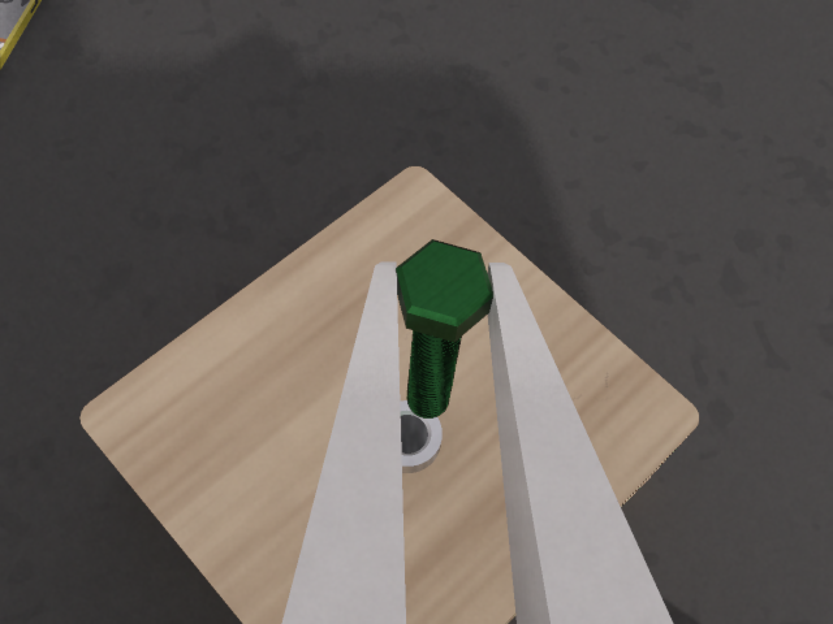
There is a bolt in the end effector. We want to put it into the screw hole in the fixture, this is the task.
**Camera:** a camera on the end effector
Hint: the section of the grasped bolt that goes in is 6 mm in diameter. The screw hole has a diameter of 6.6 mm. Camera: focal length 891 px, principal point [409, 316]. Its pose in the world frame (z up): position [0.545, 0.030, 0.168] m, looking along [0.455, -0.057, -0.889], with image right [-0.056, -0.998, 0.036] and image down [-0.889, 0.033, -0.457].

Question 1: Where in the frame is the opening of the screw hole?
[407, 432]

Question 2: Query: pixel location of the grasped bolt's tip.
[427, 399]

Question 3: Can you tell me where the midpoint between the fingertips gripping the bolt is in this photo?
[441, 275]

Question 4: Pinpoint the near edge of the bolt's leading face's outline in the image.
[425, 419]

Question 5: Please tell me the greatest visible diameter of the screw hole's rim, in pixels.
41

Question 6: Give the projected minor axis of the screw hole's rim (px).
39

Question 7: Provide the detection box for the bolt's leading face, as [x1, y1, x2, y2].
[406, 380, 448, 419]

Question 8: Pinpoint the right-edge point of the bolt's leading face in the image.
[448, 402]

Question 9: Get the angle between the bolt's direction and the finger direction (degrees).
72

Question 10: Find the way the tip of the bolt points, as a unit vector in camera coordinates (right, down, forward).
[-0.04, 0.46, 0.89]

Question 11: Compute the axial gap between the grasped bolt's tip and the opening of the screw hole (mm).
20.8

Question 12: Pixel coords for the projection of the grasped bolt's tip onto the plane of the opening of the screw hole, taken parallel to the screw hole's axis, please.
[420, 448]

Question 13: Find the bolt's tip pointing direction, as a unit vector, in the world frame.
[0.00, 0.00, -1.00]

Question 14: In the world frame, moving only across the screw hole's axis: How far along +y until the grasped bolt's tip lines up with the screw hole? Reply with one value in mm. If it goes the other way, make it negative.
1.9

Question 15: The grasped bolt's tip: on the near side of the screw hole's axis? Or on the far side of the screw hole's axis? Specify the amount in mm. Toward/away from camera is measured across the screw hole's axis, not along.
2.4 mm to the near side

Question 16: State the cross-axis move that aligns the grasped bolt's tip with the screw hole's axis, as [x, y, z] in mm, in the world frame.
[2.7, 1.9, 0.0]
